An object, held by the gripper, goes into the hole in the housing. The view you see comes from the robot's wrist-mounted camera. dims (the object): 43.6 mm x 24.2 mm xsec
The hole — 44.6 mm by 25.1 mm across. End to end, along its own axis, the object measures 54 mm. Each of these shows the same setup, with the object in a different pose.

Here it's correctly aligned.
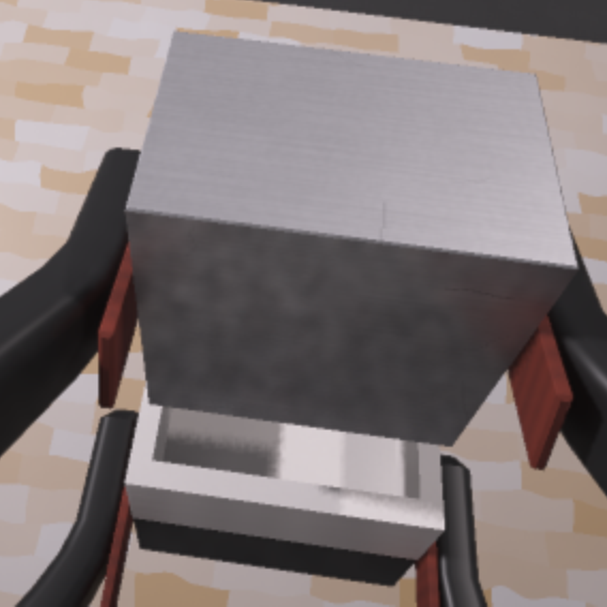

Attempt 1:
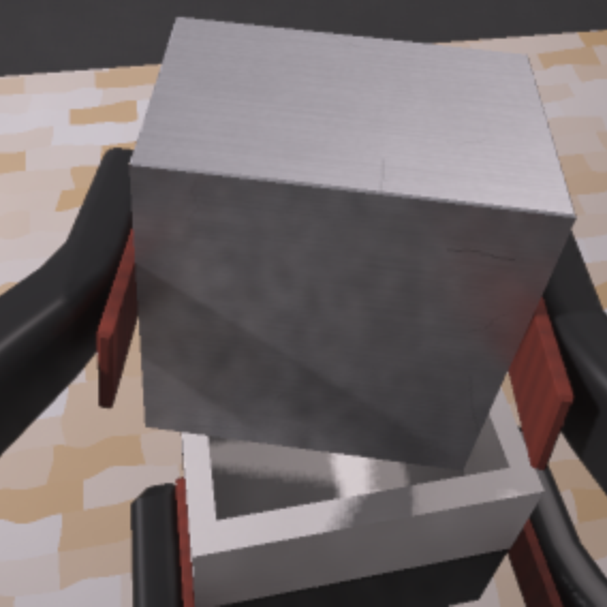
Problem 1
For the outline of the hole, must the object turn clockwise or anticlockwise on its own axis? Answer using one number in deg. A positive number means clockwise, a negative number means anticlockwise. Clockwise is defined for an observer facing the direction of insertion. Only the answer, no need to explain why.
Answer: -15
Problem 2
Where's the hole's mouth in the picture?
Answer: [345, 404]
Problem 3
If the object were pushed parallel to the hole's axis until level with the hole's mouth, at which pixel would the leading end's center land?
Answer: [301, 402]

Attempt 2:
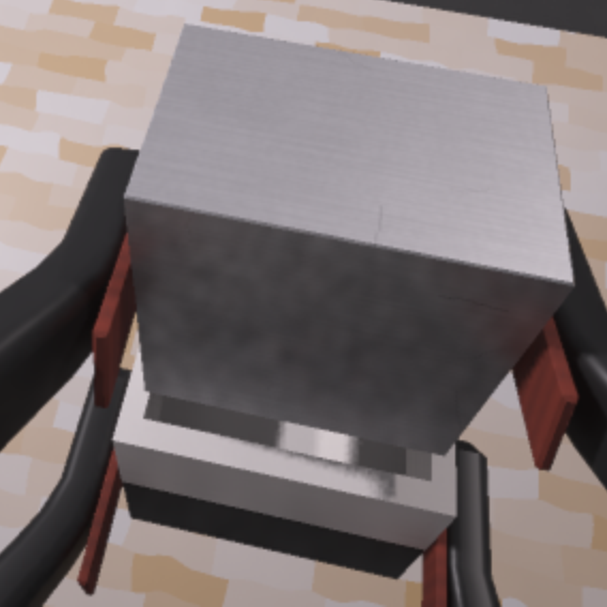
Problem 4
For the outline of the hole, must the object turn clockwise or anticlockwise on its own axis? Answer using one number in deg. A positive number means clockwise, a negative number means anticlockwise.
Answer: 0
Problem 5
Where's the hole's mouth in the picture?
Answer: [295, 363]
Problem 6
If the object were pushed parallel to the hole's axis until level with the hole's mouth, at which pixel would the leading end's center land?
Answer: [296, 363]

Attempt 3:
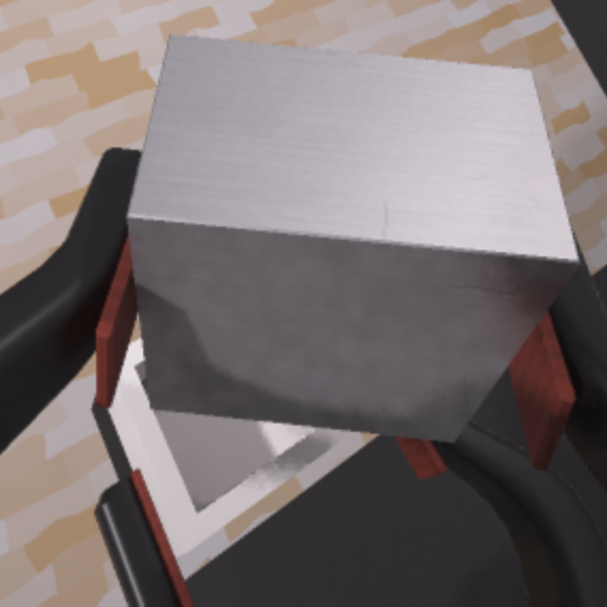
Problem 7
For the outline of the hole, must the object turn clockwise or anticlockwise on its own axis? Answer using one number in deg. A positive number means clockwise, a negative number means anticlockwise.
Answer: -36
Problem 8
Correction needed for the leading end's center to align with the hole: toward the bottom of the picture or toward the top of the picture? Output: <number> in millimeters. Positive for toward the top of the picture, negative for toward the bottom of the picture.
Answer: 2.5
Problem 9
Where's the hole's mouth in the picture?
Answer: [270, 370]
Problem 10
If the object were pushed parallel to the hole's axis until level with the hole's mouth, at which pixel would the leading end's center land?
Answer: [258, 384]

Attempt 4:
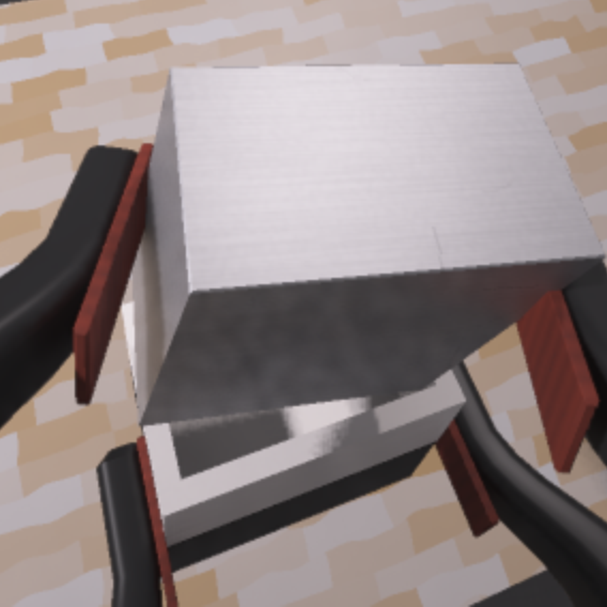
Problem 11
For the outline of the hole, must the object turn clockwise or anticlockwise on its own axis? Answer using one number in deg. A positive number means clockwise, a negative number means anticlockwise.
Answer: -9
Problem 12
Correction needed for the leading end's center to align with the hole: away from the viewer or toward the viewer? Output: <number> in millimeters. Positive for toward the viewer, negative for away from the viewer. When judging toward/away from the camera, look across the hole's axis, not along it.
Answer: -1.9
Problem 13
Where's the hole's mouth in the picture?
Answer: [288, 351]
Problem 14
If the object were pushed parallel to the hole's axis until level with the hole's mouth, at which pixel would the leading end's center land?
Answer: [267, 357]

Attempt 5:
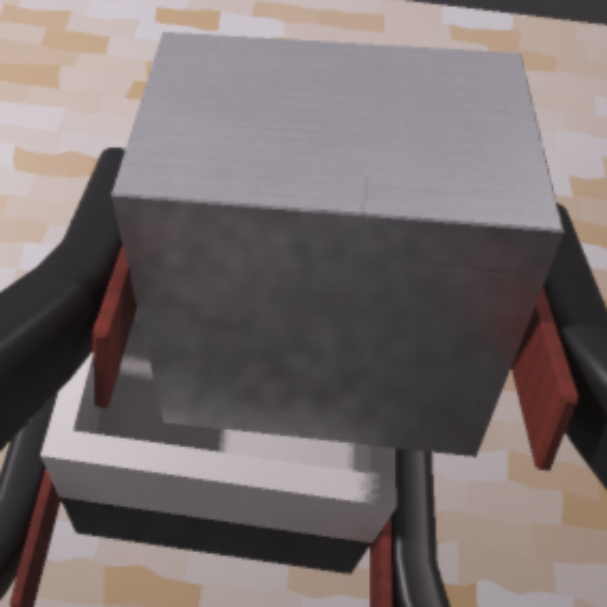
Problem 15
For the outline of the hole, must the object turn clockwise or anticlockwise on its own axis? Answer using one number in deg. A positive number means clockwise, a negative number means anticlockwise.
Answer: 0
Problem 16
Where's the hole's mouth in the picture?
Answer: [231, 362]
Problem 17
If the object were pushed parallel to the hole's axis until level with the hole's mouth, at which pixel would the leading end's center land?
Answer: [315, 373]

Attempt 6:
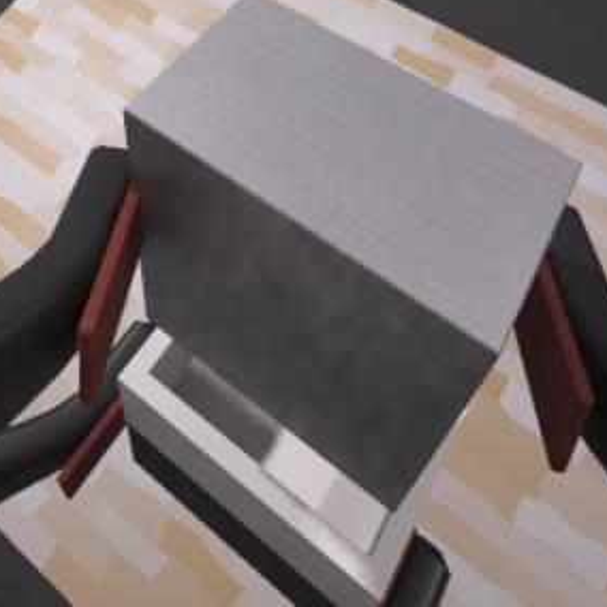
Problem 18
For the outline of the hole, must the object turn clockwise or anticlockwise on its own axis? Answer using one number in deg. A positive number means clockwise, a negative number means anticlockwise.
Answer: 0
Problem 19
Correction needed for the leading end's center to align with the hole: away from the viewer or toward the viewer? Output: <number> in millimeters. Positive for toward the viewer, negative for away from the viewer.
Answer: 0.2
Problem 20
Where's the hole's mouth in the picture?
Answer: [293, 390]
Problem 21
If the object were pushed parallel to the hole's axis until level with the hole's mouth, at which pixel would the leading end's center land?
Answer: [293, 389]

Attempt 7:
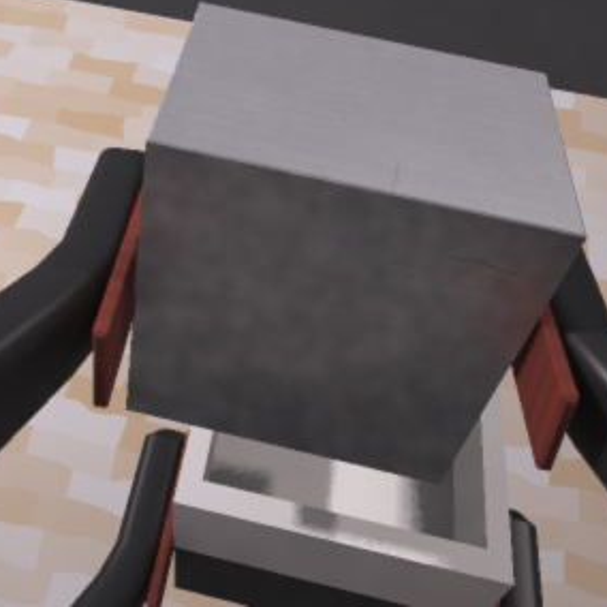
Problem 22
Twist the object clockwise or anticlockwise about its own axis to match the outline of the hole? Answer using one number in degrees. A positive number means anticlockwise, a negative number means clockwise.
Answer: -1
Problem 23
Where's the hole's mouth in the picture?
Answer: [349, 426]
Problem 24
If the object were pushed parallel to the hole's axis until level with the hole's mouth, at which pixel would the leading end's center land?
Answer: [278, 422]
